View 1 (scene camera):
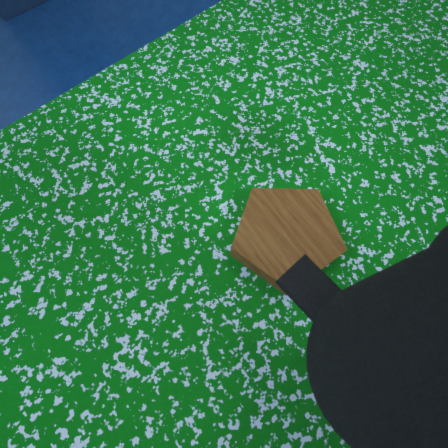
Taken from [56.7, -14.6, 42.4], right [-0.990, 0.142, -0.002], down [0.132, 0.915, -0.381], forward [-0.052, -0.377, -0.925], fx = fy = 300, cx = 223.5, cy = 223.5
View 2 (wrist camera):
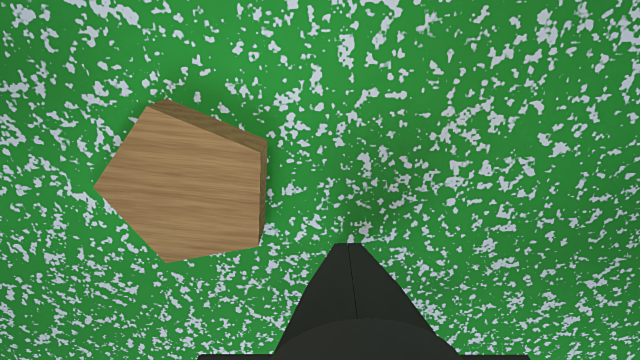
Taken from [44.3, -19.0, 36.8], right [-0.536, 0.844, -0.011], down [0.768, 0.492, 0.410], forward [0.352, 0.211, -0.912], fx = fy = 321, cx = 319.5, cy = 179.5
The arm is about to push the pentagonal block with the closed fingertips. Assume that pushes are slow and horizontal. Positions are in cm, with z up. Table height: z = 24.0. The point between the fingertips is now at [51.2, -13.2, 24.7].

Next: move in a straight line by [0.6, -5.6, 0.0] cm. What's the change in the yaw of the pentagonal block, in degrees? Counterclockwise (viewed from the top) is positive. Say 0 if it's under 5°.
0

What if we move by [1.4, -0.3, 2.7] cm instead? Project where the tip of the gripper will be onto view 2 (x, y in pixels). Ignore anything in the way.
[325, 314]

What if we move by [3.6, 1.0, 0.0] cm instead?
[323, 309]

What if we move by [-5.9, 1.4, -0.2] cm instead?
[457, 163]
